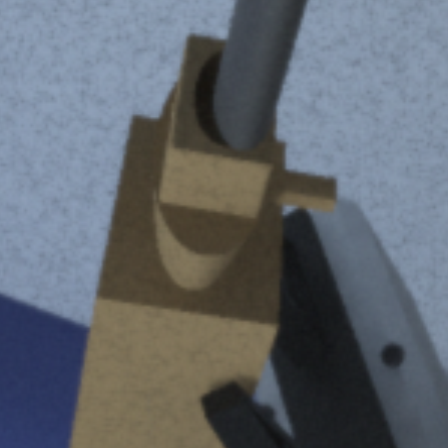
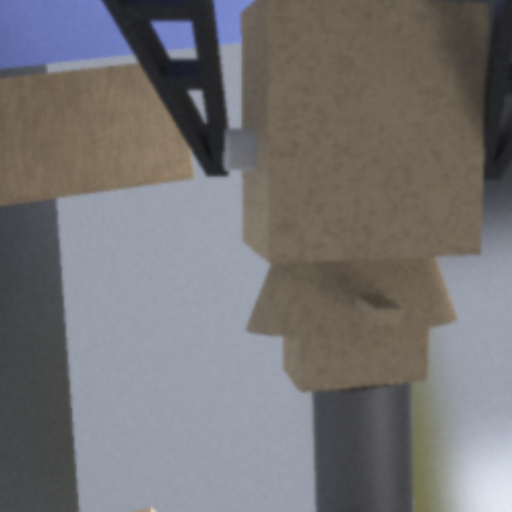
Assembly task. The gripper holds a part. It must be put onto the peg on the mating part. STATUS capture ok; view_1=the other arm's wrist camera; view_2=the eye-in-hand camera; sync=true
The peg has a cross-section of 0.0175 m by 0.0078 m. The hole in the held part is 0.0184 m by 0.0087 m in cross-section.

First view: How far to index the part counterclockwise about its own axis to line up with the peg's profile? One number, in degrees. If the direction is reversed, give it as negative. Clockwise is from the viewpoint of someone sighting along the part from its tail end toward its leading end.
-1

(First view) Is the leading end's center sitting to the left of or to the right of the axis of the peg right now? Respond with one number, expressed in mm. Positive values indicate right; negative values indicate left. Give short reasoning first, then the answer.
Leading end at (228,95), peg at (244,99)
Gap along the axis ≈ 0.5 mm
Pushed straight on, it lands at (229,92)
Its miss has a component of 16.8 px left
Scale that way ≈ 7.97 px/mm
Offset = 16.8 / 7.97 = 2.1 mm
Final answer: -2.1

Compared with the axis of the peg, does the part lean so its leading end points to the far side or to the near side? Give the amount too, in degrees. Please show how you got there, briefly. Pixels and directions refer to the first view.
Leading end at (228,95)
50 mm back along its center line: (170,333)
If it were straight, that would be at (171,324)
The difference has a component of 9.0 px to the near side
At about 5.48 px/mm, that's 9.0 / 5.48 = 1.6 mm
Its tail end leans asin(1.6 / 50) = 2° that way, so its leading end points to the far side
Final answer: 2 degrees to the far side

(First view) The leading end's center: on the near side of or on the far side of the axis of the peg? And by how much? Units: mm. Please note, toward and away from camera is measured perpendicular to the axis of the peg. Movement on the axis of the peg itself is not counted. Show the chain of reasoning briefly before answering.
The first view: leading end at (228,95), peg at (244,99)
The second view: leading end at (354,375), peg at (362,381)
Let g be the gap along the axis, d the offset away from the first view's camera, and s the offset to the right in the first view
s ≈ -2.1 mm
In the first view it looks 0.0 mm out along the axis: 0.73 g - 0.68 d - 0.01 s = 0.0
In the second view it looks -1.3 mm across the axis (right is positive): -0.92 d + 0.4 s = -1.3
Solving: g = 0.4 mm, d = 0.5 mm
Final answer: 0.5 mm to the far side

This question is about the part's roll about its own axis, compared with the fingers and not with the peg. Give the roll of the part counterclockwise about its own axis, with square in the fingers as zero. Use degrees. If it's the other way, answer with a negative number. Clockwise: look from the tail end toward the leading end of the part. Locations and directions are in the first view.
18
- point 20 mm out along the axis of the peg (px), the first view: (217,202)
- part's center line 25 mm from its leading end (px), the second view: (356,230)
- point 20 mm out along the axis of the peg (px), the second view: (360,265)
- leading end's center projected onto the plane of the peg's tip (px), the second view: (354,378)
